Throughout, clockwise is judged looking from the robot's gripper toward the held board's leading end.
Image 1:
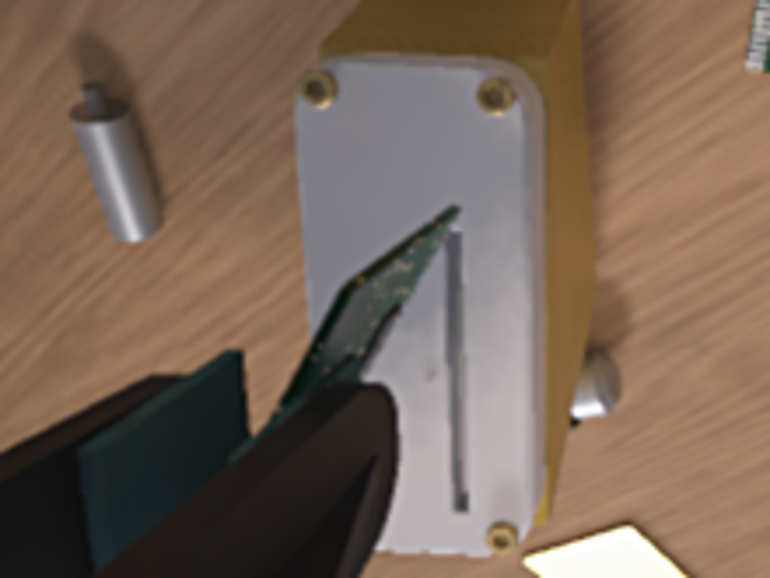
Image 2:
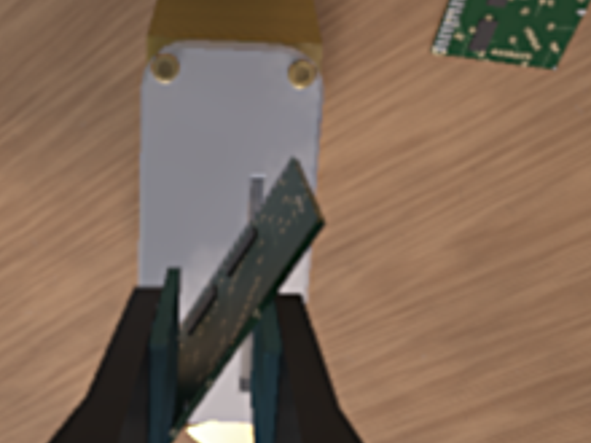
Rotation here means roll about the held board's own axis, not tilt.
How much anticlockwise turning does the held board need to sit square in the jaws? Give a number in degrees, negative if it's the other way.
29

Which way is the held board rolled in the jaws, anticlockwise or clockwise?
clockwise

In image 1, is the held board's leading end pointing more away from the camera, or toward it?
away
